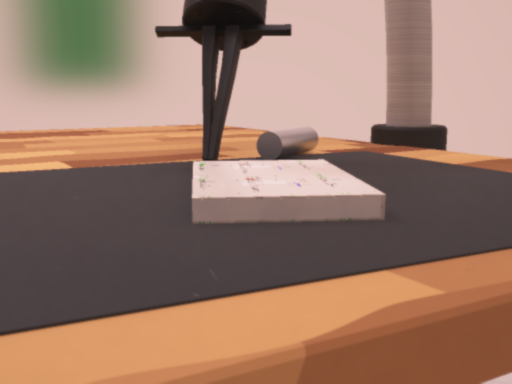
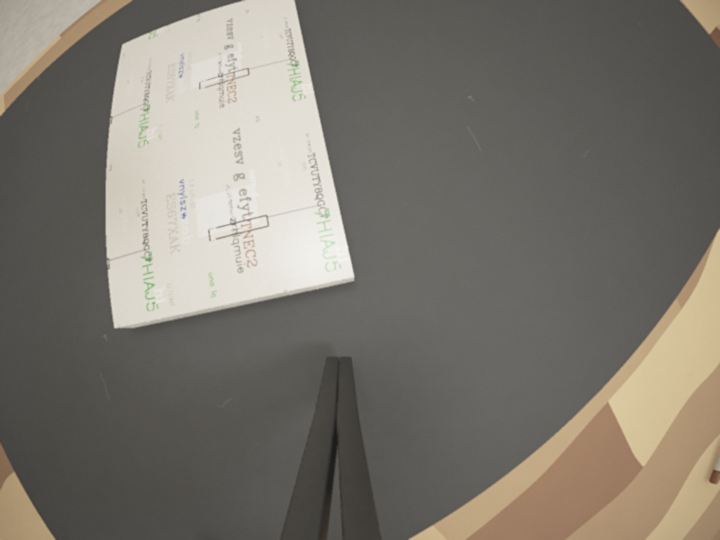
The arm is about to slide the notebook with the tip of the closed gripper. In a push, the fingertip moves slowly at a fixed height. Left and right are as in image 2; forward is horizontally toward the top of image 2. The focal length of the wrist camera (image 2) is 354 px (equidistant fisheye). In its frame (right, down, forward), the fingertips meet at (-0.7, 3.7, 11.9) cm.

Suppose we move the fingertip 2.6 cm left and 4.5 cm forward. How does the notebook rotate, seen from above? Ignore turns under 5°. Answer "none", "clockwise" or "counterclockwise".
none
